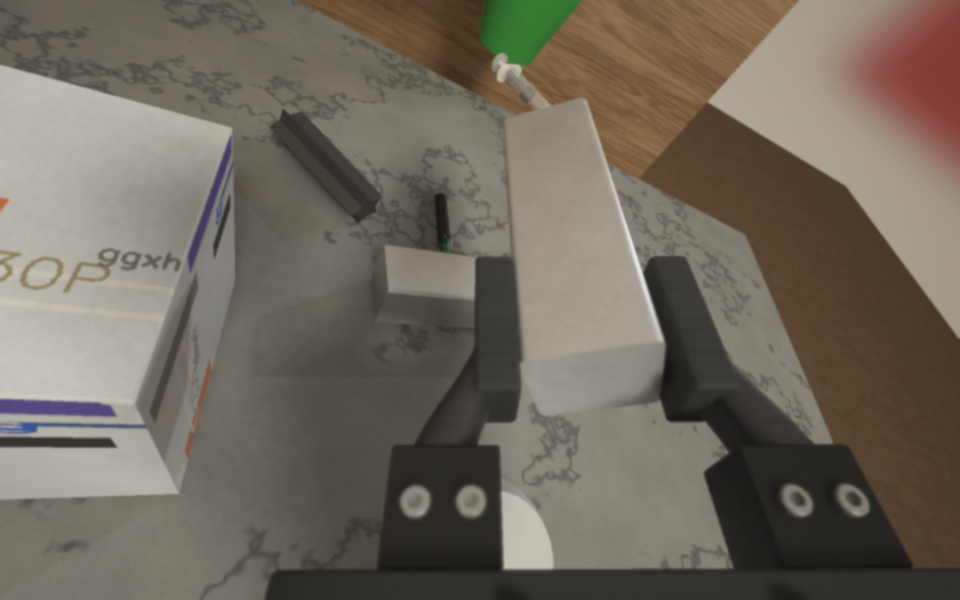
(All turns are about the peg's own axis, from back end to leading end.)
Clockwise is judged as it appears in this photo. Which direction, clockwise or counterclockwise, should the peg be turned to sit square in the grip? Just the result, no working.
clockwise
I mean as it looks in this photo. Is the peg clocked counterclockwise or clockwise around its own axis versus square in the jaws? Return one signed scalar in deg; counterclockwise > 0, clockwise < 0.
16
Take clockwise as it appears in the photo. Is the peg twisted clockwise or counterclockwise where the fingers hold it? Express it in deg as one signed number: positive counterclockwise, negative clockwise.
16
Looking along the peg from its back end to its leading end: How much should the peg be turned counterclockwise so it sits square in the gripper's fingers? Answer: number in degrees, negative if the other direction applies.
-16
